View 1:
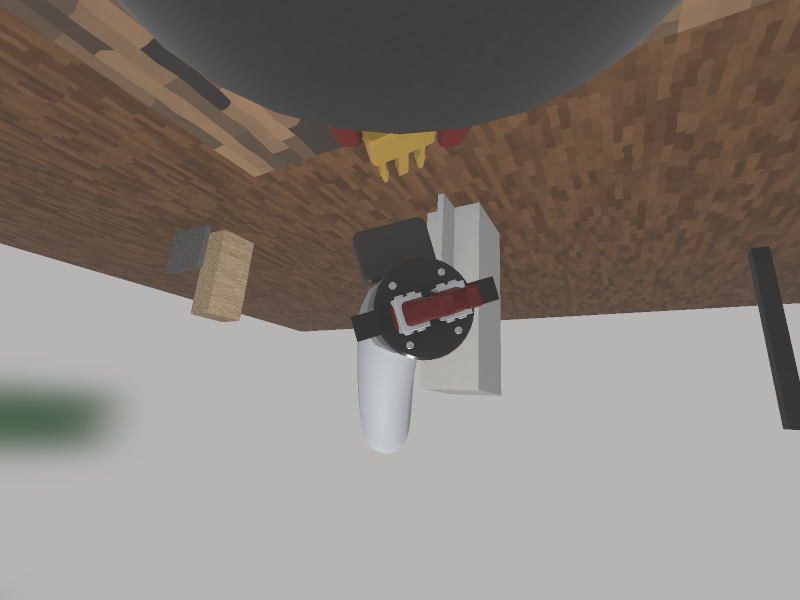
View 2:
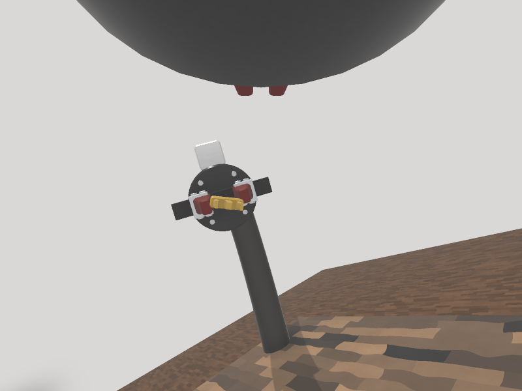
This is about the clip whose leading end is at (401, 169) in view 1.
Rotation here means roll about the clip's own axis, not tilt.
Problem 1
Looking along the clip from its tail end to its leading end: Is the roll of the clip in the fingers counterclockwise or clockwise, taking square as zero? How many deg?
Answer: counterclockwise, 22 degrees
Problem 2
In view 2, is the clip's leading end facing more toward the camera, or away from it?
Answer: toward
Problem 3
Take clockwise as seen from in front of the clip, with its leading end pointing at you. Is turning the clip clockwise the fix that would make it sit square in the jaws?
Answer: no
